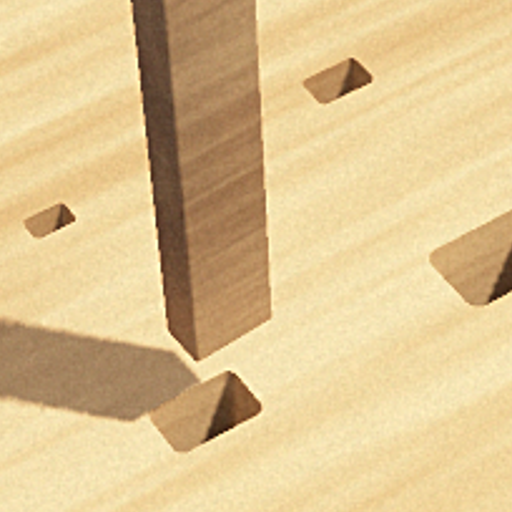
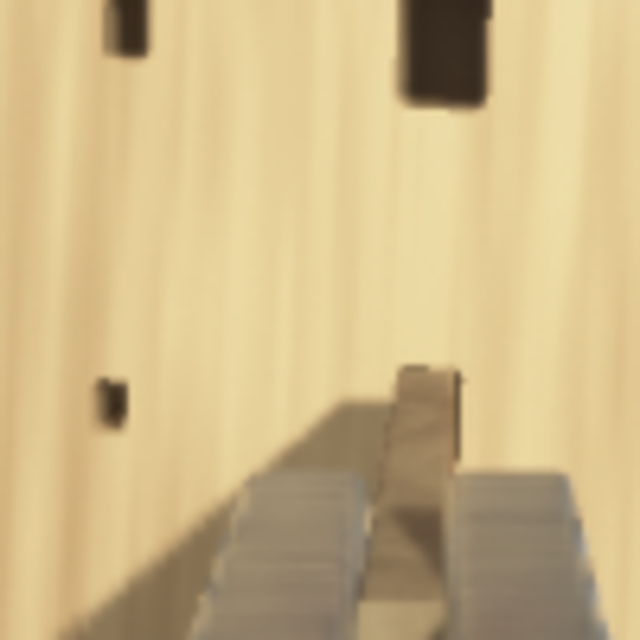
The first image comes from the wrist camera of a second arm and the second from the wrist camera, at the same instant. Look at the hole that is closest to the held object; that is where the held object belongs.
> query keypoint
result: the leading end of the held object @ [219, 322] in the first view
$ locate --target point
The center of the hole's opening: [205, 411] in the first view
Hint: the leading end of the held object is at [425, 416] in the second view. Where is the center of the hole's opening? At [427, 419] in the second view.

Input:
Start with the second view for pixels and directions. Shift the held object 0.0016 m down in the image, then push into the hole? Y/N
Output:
No. Tilt the held object's tail end 2° up in the image, pivoting on its leading end. Turn it 2° clockwise, as seen from its tail end. Then make that move, and slide it straight in.
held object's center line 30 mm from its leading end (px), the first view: [196, 39]
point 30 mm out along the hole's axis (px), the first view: [192, 143]
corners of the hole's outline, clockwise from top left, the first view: [144, 412], [231, 367], [266, 410], [179, 456]
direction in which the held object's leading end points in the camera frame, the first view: [0.03, 0.57, 0.82]
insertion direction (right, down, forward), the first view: [0.01, 0.60, 0.80]
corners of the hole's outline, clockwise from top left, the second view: [395, 364], [463, 367], [458, 474], [391, 471]
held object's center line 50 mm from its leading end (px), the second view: [410, 573]
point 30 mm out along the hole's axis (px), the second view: [413, 481]
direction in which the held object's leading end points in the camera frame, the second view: [0.00, -0.03, 1.00]
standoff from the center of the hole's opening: 0.0099 m
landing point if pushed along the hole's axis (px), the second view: [429, 399]
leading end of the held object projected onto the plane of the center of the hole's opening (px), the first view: [222, 403]
